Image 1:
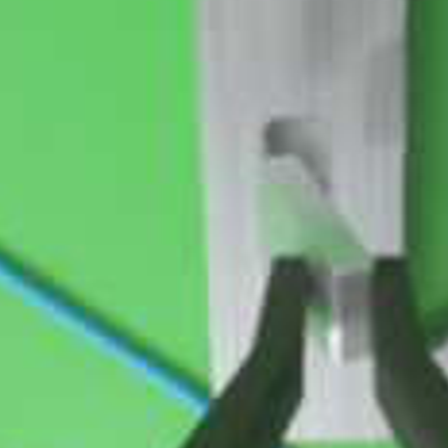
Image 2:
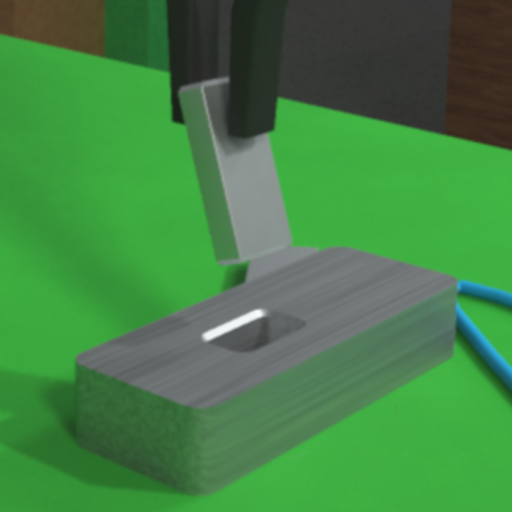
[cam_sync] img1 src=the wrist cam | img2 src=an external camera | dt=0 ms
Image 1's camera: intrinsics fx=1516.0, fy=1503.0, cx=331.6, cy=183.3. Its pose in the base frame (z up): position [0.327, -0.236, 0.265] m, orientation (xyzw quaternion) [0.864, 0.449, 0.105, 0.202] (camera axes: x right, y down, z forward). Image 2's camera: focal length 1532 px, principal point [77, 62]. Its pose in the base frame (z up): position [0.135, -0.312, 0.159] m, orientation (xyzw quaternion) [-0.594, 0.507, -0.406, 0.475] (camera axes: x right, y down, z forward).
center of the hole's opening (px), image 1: [298, 176]
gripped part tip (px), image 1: [275, 200]
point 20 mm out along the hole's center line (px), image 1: [295, 235]
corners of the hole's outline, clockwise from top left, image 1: [266, 122], [328, 121], [329, 229], [269, 229]
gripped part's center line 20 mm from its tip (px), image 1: [319, 265]
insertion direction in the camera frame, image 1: [0.00, -0.44, 0.90]
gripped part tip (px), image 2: [255, 256]
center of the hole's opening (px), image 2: [254, 330]
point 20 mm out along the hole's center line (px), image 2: [257, 230]
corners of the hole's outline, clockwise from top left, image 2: [202, 337], [264, 309], [305, 322], [243, 352]
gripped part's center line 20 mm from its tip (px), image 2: [231, 151]
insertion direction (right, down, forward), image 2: [0.00, 0.98, 0.22]
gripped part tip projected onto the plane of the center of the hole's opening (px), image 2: [253, 341]
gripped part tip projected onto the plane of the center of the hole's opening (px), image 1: [278, 152]
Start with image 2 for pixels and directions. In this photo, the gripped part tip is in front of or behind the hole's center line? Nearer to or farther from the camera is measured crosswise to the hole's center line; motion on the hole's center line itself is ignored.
in front
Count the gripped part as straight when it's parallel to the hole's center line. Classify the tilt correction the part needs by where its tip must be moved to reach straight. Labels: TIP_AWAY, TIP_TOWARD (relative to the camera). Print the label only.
TIP_AWAY
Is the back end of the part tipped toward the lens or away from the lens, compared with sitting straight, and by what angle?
Away from the lens, 14°
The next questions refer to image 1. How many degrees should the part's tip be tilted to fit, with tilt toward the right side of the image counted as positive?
20°
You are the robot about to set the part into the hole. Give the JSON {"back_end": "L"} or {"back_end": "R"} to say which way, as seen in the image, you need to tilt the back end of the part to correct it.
{"back_end": "L"}
